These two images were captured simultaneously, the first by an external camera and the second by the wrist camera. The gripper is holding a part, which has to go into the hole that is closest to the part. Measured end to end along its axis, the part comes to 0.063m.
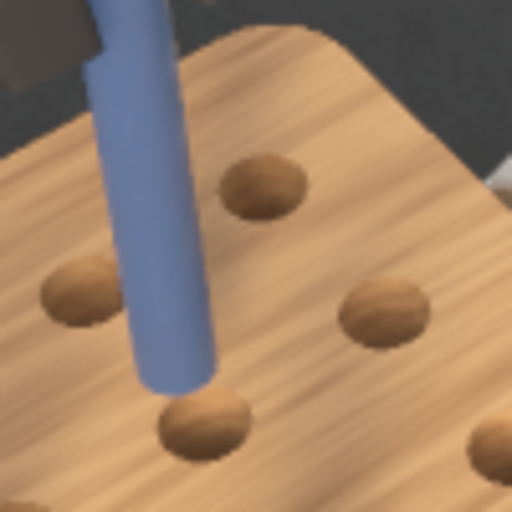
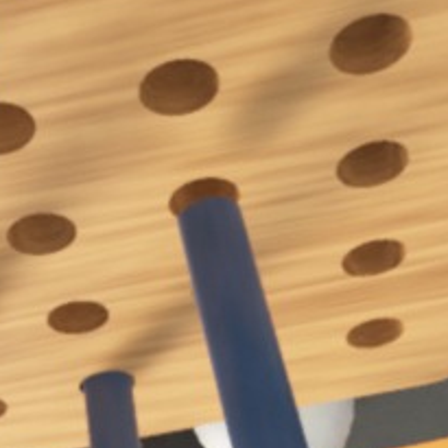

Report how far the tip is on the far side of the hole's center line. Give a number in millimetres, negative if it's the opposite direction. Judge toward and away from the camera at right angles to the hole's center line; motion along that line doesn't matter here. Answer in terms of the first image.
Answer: 3.5

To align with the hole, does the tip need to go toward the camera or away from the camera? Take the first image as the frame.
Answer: toward

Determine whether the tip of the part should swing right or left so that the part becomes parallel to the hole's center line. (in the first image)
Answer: right
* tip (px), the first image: [177, 363]
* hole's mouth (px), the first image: [204, 423]
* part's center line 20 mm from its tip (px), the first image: [155, 224]
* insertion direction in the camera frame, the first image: [0.00, 0.63, 0.78]
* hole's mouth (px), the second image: [204, 200]
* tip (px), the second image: [209, 217]
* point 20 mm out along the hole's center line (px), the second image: [231, 336]
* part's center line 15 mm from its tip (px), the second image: [236, 322]
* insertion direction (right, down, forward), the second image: [-0.09, -0.81, 0.58]
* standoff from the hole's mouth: 5.5 mm
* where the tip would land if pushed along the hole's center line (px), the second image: [202, 182]
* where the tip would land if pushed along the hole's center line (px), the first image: [185, 398]
